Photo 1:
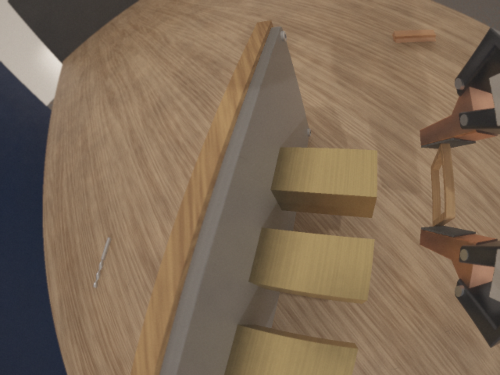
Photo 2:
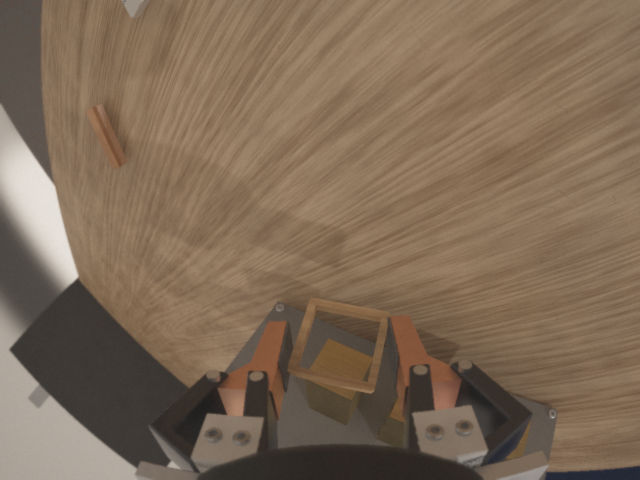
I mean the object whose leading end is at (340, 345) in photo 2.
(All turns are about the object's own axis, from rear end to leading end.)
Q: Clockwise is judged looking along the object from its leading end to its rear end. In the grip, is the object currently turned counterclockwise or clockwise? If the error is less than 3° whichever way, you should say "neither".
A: Counterclockwise
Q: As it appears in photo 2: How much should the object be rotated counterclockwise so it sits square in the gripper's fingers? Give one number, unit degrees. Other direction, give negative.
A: +15
